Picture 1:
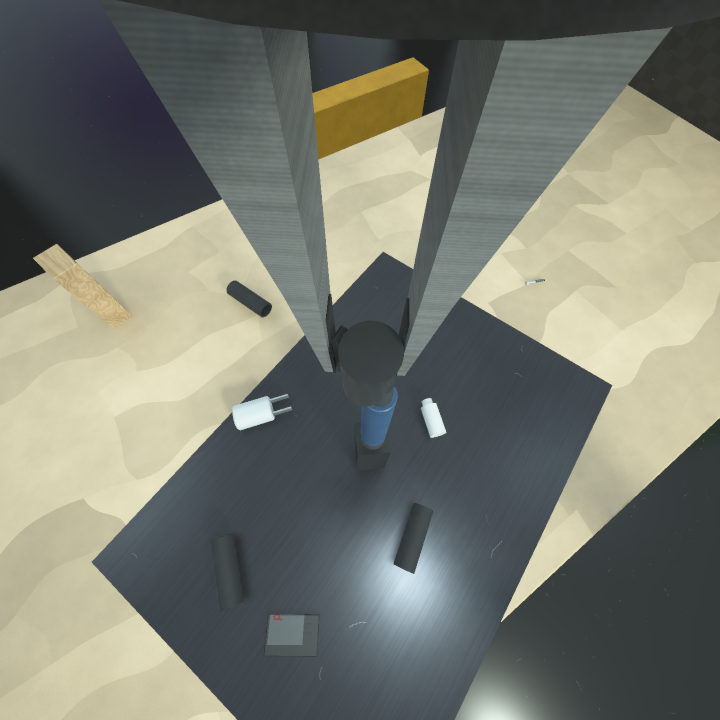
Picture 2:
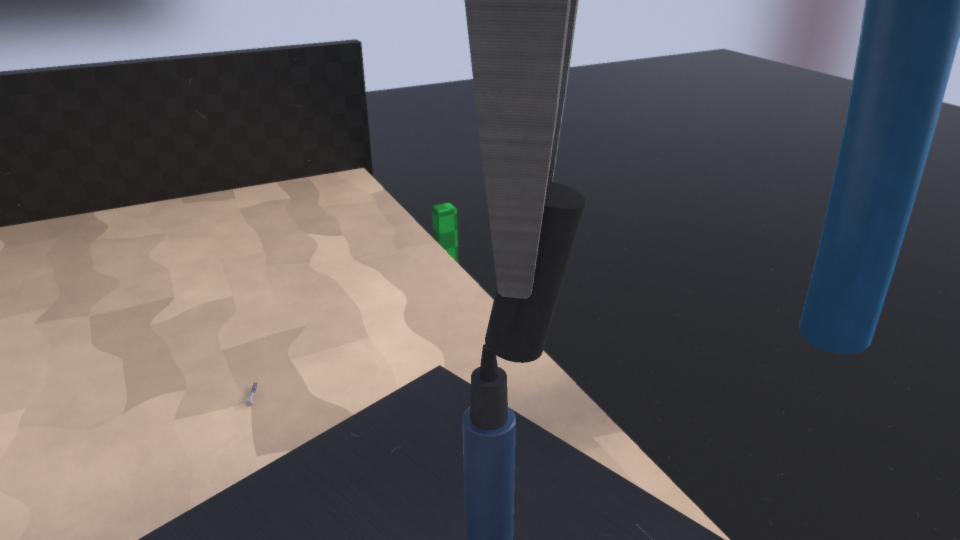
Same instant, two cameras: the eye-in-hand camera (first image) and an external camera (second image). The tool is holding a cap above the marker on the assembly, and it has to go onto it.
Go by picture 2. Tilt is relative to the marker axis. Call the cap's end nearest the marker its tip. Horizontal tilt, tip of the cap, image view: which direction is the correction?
Right

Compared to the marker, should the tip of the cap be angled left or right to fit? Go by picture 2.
Right.

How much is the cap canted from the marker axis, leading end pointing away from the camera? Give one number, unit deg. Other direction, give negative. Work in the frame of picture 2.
1

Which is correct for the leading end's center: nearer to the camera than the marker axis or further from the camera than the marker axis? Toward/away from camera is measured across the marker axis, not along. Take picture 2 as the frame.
Nearer

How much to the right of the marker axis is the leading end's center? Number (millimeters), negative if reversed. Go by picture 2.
7.3

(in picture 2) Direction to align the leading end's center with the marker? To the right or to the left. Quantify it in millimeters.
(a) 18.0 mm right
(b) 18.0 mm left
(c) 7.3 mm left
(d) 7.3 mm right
c
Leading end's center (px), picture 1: x=365, y=384
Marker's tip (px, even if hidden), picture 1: x=383, y=372
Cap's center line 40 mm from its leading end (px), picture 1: x=369, y=359
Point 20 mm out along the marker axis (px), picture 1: x=387, y=350
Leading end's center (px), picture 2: x=513, y=345
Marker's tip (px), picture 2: x=488, y=346
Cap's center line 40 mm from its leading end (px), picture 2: x=545, y=221
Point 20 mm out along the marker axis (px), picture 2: x=488, y=289
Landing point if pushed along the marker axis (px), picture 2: x=513, y=363
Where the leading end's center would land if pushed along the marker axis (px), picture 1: x=364, y=390

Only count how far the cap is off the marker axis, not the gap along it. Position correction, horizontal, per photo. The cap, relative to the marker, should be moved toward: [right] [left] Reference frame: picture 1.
Right

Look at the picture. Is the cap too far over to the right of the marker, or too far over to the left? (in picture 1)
left
